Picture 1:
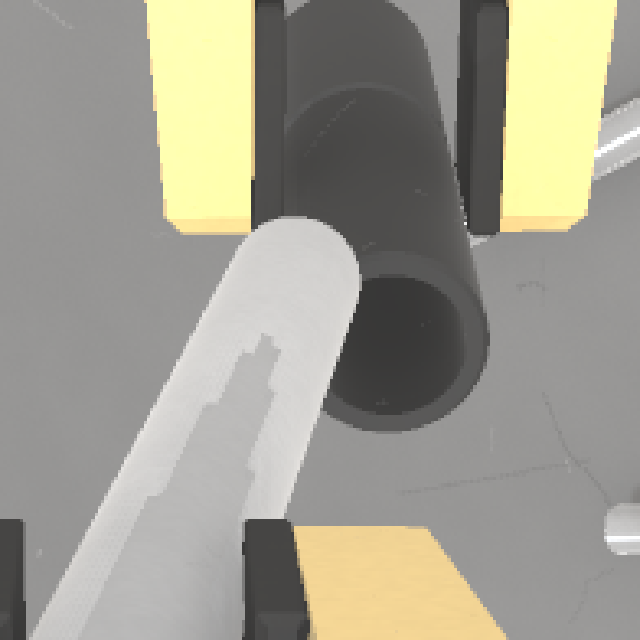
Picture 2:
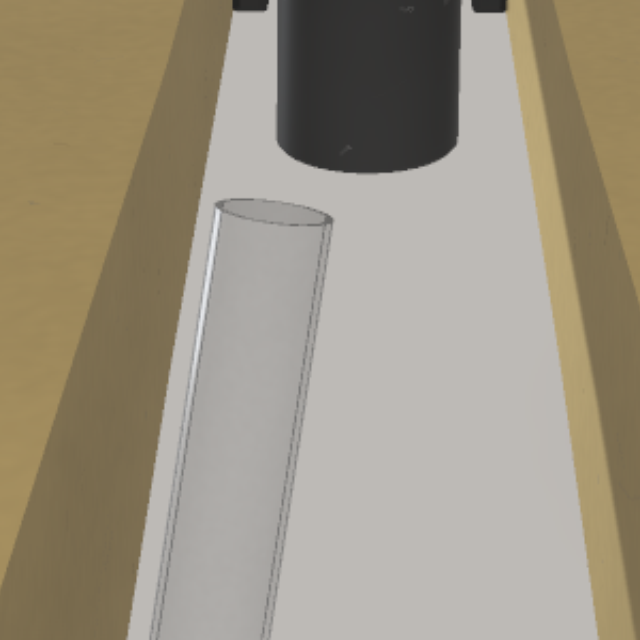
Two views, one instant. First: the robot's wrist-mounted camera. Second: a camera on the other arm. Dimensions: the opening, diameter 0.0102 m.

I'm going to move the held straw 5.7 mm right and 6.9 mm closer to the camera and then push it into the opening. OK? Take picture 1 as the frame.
No. That move goes the wrong way. Tilt the held straw's back end 6° right and 12° farther from the camera, pivoting on its tip. Shift the held straw 5.7 mm right and 6.9 mm farther from the camera. Then push it straight in.
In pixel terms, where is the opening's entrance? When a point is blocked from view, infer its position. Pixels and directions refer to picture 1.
(390, 345)
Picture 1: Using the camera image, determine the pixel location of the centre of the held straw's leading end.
(295, 281)
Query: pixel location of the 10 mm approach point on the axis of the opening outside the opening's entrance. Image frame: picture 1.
(400, 411)
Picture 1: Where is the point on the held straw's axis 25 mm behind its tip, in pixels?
(254, 373)
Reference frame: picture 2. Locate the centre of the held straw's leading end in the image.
(274, 212)
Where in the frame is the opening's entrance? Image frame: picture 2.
(367, 143)
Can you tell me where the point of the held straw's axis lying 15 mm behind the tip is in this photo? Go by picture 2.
(242, 420)
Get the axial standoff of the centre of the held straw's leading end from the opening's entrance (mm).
3.0
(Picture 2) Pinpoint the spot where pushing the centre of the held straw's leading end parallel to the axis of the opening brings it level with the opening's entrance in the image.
(274, 172)
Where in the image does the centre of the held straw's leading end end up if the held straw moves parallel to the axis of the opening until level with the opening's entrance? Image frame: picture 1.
(293, 262)
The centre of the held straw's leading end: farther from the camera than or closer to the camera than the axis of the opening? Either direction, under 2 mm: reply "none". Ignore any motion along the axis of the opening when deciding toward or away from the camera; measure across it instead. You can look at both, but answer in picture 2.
Closer
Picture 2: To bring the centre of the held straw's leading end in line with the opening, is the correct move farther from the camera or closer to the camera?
Farther
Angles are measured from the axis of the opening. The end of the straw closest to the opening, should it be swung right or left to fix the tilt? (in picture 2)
It should be swung left.
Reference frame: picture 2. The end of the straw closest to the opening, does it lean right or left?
It leans right.
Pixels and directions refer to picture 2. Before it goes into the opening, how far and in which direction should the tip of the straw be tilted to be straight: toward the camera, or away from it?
11° toward the camera
